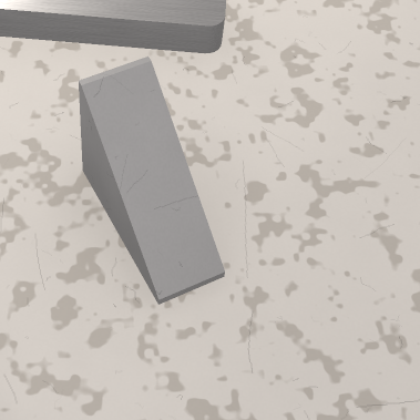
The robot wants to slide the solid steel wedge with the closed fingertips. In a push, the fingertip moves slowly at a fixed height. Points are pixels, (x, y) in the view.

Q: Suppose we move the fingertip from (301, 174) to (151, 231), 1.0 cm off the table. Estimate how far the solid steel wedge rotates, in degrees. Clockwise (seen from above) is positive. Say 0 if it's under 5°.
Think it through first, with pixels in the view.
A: In the view, it goes mostly left.
The center of mass is at (141, 175). Projected to the push's height, it's at (140, 185).
The push's line passes below the center of mass.
Pushing left, below the center of mass, turns it clockwise.
Answer: 49
